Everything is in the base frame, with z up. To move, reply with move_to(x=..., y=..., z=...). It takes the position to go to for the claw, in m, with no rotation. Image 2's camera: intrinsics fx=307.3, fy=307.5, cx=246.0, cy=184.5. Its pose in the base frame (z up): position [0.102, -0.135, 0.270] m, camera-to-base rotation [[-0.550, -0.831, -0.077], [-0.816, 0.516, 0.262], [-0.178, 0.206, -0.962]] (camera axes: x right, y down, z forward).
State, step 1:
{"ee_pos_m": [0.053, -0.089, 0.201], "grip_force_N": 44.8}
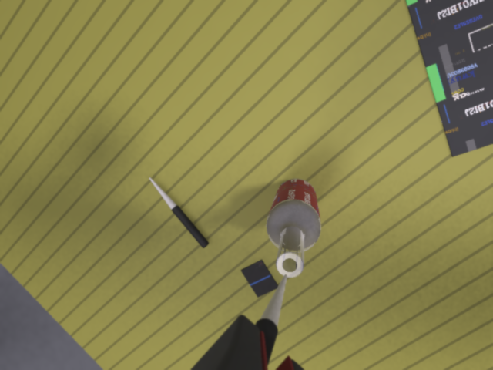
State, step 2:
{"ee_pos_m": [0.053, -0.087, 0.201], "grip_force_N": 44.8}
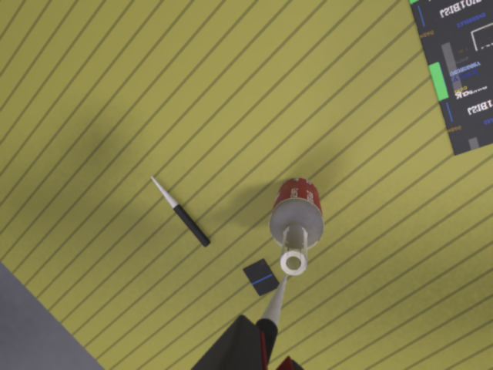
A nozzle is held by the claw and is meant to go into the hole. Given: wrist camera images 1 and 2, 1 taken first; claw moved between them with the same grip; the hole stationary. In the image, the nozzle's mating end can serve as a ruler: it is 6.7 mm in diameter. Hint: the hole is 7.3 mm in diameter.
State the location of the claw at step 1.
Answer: [0.053, -0.089, 0.201]
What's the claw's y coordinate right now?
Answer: -0.087 m
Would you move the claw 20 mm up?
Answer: move_to(x=0.053, y=-0.087, z=0.221)
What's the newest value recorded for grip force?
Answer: 44.8 N
